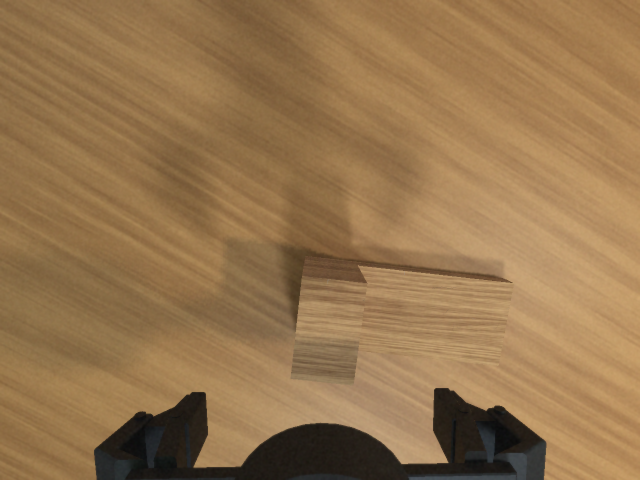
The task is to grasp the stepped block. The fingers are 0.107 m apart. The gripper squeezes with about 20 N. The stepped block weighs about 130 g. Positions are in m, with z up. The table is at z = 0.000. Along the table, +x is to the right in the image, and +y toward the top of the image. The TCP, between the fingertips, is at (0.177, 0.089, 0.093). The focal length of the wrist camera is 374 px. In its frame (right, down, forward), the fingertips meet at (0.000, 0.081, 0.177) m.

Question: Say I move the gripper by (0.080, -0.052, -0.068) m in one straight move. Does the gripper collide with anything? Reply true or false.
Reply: false
